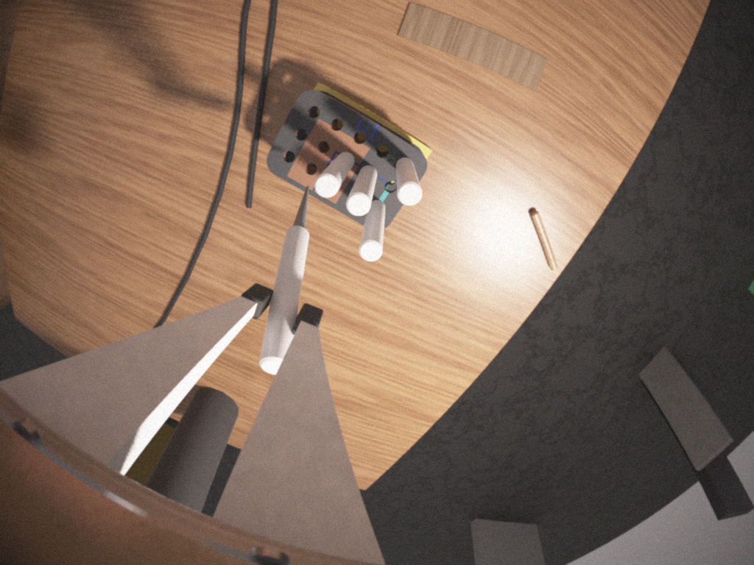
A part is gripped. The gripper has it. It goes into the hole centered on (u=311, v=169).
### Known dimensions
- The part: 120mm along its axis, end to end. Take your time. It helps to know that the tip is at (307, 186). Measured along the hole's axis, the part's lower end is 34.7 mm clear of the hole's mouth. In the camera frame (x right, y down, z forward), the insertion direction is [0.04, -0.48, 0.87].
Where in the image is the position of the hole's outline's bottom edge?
(311, 175)
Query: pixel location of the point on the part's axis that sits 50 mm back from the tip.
(296, 240)
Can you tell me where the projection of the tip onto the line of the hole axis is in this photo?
(298, 180)
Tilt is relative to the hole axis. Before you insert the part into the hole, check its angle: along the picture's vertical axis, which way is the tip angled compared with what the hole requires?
Up
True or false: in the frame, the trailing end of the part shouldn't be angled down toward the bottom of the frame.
True
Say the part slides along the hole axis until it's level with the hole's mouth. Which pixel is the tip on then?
(319, 174)
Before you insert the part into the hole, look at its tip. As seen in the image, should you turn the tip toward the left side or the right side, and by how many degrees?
The right side, 5 degrees
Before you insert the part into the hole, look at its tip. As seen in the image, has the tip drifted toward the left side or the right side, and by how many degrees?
The left side, 5 degrees
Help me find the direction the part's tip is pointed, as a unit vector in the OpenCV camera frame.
[-0.04, -0.72, 0.69]
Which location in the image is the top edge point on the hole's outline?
(310, 163)
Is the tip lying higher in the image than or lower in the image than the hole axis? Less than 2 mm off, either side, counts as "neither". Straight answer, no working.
lower
